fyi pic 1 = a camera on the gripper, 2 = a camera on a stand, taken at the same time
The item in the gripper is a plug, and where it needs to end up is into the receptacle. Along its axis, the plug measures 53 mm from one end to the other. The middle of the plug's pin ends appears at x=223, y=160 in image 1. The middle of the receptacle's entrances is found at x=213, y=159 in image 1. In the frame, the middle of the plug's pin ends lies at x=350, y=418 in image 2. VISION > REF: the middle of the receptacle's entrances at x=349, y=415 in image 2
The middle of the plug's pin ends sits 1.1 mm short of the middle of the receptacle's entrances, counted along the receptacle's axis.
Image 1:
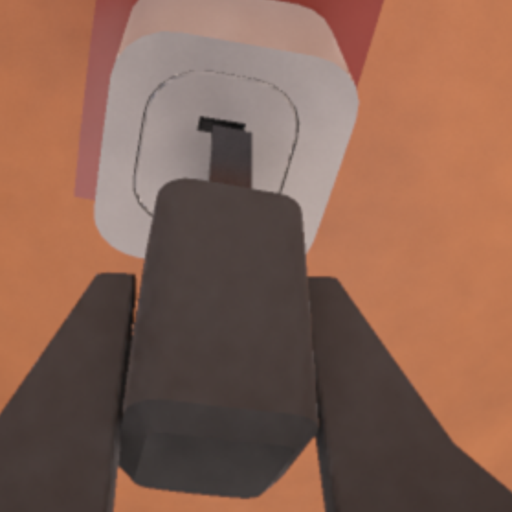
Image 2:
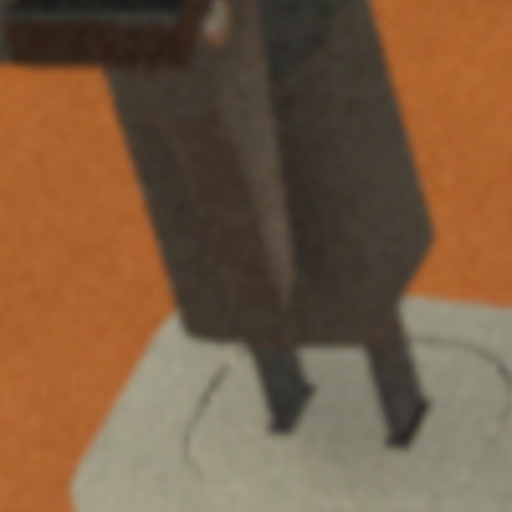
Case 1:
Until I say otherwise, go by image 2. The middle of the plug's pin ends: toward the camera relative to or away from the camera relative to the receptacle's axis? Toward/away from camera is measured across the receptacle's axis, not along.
Toward

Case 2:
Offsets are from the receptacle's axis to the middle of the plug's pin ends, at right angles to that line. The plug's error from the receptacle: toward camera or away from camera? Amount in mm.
Toward camera, 1.7 mm.

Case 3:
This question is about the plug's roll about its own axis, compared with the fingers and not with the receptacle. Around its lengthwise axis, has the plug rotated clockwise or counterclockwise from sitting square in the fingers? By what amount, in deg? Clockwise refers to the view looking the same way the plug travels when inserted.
Clockwise, 9°

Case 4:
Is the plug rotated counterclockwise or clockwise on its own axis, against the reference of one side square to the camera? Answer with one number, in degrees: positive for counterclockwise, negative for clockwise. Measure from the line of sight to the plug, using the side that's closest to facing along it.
-31

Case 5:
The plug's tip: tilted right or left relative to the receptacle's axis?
Right

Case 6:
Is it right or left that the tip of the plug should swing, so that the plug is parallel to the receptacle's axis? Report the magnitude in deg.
Left, 6°

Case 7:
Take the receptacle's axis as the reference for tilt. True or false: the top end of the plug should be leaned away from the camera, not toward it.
False

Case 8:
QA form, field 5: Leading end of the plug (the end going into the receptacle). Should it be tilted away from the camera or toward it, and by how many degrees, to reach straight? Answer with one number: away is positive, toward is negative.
5°
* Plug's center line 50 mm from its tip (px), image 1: x=210, y=445
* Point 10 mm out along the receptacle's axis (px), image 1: x=214, y=195
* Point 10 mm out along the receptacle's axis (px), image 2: x=338, y=341
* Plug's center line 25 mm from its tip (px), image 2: x=293, y=223
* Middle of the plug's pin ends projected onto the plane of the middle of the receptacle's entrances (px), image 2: x=351, y=426
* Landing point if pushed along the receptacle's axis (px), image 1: x=223, y=156

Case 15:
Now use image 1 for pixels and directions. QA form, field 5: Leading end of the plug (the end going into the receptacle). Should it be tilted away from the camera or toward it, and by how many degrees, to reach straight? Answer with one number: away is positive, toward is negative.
7°

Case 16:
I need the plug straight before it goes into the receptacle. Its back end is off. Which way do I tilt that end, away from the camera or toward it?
Toward the camera.

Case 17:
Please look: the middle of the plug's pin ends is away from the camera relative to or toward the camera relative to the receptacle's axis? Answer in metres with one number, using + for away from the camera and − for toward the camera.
-0.0005

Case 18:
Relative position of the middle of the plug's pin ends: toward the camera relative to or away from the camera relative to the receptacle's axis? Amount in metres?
Toward, 0.0005 m
